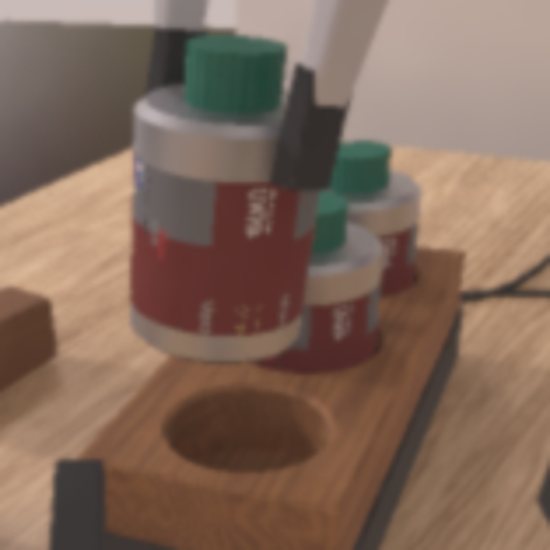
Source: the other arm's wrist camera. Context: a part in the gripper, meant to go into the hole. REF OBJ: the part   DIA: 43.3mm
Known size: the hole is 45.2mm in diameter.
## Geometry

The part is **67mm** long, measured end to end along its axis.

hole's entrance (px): (247, 424)
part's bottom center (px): (213, 328)
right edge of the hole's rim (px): (329, 422)
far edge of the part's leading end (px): (213, 296)
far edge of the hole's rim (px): (245, 385)
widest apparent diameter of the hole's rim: 163 px
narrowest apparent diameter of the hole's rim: 84 px
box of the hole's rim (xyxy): [166, 385, 329, 469]
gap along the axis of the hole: 3.3 cm
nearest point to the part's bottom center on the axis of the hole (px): (245, 317)
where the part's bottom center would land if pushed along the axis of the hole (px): (216, 436)
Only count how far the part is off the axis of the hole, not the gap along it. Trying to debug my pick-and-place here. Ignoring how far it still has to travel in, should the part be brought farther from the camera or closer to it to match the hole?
Farther
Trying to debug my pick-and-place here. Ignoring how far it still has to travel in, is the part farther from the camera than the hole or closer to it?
Closer
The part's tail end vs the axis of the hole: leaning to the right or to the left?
right
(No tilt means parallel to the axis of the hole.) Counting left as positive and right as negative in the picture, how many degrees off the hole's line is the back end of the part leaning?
-6.1°
